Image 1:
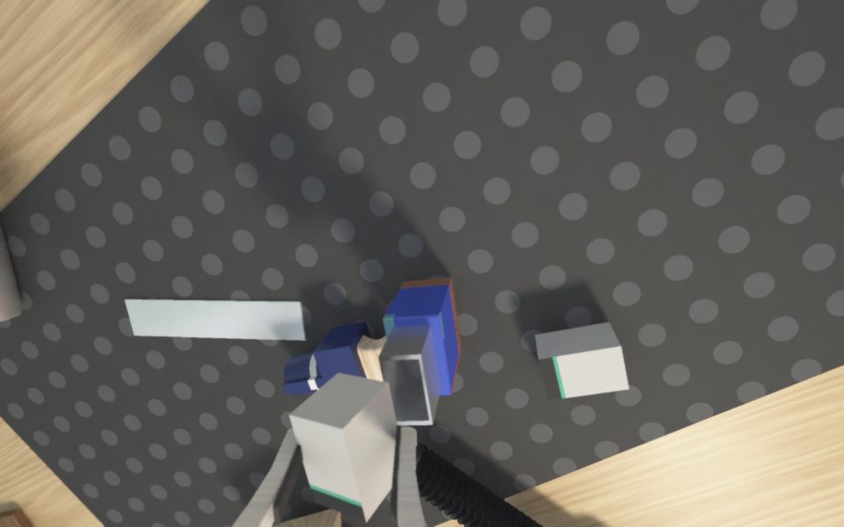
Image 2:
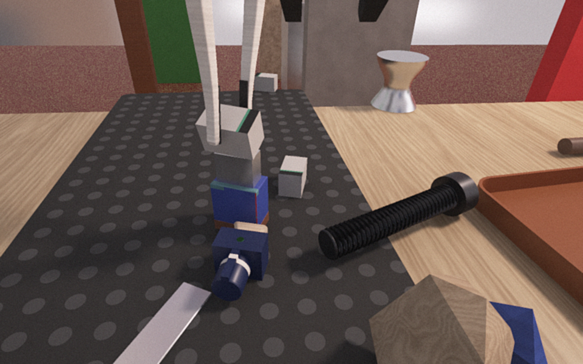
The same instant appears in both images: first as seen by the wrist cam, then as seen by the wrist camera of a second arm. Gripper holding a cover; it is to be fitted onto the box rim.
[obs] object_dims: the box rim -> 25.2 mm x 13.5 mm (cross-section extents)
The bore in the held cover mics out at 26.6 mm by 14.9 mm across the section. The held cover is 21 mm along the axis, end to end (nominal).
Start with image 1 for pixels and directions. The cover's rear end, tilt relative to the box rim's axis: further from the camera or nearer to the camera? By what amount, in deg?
11° further
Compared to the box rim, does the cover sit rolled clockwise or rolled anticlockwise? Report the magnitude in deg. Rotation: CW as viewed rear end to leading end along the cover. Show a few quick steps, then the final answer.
Across its leading end, its midline runs from (349, 413) to (398, 425)
Matched to the box rim, that would run from (349, 413) to (398, 425)
So it's rolled about 0°
So: 0°
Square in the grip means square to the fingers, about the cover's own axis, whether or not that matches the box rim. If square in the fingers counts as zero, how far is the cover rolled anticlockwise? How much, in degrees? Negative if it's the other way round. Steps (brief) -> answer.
Across its leading end, its midline runs from (349, 413) to (398, 425)
Square in the fingers, that would run from (348, 409) to (398, 430)
So it's rolled about 10° anticlockwise
So: 10
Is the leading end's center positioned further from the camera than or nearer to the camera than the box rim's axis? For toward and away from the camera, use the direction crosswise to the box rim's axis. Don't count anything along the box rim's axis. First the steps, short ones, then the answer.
Image 1: leading end at (372, 419), box rim at (405, 391)
Image 2: leading end at (234, 144), box rim at (237, 151)
Let g be the gap along the axis, d the offset away from image 1's camera, and s the offset to the right in image 1
s ≈ -6.3 mm
In image 1 it looks 11.0 mm out along the axis: 0.58 g + 0.81 d + 0.03 s = 11.0
In image 2 it looks 4.2 mm out along the axis: 0.88 g - 0.38 d + 0.27 s = 4.2
Solving: g = 9.7 mm, d = 6.9 mm
So: Further
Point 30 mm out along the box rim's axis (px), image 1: (382, 458)
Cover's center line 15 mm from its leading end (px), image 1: (341, 453)
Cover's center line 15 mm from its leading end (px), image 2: (230, 125)
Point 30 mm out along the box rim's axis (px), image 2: (234, 105)
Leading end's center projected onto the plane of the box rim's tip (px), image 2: (236, 158)
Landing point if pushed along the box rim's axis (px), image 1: (380, 400)
